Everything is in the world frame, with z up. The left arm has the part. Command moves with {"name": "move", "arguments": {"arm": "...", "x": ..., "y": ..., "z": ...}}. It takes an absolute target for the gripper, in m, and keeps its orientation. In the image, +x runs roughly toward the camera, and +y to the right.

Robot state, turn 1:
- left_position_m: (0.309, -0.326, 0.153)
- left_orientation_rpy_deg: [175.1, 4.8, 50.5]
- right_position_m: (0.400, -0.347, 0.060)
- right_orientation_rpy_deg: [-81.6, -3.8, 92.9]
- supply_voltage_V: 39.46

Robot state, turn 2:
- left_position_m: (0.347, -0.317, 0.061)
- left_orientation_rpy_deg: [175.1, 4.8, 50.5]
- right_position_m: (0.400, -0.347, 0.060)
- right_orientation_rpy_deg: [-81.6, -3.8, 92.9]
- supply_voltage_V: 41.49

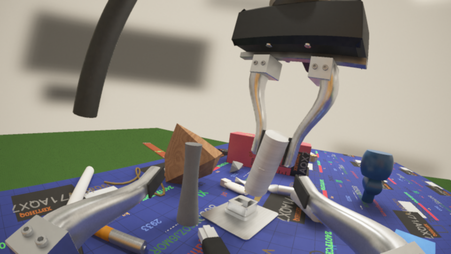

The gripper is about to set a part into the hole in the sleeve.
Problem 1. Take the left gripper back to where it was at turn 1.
{"name": "move", "arguments": {"arm": "left", "x": 0.309, "y": -0.326, "z": 0.153}}
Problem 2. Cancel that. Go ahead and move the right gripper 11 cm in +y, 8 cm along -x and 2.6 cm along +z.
{"name": "move", "arguments": {"arm": "right", "x": 0.320, "y": -0.237, "z": 0.086}}
